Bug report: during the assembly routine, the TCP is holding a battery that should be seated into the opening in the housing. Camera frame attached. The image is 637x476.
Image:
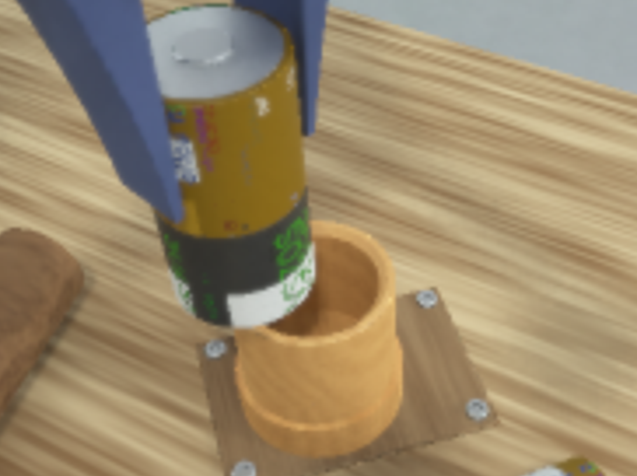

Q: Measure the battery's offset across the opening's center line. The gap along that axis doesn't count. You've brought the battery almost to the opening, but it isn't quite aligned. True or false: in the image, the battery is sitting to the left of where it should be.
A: True
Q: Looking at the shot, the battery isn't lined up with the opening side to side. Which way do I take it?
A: Right
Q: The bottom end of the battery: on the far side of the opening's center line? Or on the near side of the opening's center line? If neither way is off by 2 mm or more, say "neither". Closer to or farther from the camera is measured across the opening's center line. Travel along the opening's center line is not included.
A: near side
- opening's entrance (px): [310, 278]
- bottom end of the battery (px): [244, 274]
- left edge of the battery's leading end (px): [173, 284]
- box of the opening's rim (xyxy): [241, 230, 379, 332]
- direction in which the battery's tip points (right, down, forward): [0.02, 0.67, 0.74]
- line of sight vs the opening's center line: 43 degrees
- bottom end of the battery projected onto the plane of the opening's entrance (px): [252, 317]
